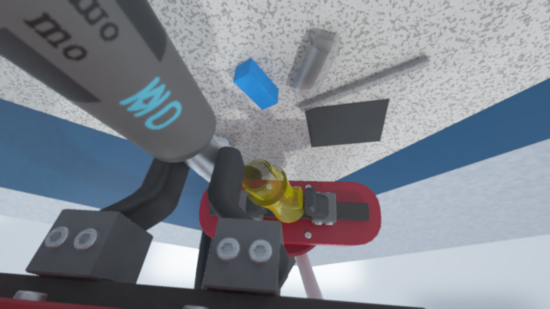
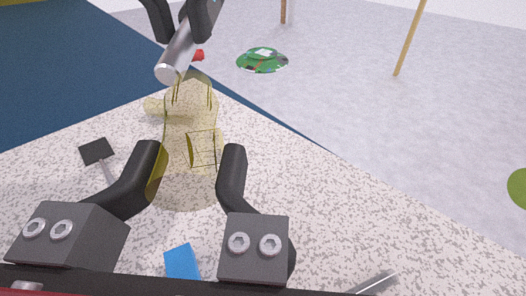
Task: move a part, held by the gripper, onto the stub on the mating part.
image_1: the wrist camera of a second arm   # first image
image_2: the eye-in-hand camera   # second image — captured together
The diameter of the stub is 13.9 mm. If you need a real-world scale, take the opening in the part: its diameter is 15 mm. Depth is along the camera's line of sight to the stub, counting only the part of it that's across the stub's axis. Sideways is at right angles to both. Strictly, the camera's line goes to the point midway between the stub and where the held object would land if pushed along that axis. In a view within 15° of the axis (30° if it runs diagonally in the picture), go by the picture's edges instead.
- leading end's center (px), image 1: (255, 174)
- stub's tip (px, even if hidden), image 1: (227, 178)
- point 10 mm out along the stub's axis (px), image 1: (232, 183)
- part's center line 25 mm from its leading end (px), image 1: (271, 189)
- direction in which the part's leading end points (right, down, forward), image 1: [-0.29, -0.41, -0.86]
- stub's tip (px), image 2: (167, 77)
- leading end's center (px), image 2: (193, 85)
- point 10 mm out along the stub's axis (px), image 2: (160, 90)
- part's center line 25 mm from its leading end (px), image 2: (191, 118)
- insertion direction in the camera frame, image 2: [0.08, -0.81, 0.58]
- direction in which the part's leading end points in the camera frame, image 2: [-0.16, -0.75, 0.64]
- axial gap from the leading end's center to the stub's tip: 2 mm
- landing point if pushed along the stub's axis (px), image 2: (194, 82)
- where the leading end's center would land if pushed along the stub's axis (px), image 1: (254, 173)
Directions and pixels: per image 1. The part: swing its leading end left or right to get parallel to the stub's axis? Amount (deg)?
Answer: 14 deg right
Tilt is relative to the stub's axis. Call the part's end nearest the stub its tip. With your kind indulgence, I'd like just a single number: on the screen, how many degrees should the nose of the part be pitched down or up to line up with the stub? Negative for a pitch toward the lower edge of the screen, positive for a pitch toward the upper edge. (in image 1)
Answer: -5°
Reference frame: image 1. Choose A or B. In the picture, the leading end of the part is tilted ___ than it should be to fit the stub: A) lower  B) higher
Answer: B
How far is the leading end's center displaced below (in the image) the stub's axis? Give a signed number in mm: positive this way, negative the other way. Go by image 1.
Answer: -2
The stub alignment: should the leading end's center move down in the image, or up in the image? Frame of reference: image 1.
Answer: down
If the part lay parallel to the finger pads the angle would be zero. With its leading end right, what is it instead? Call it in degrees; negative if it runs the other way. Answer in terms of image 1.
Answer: -14
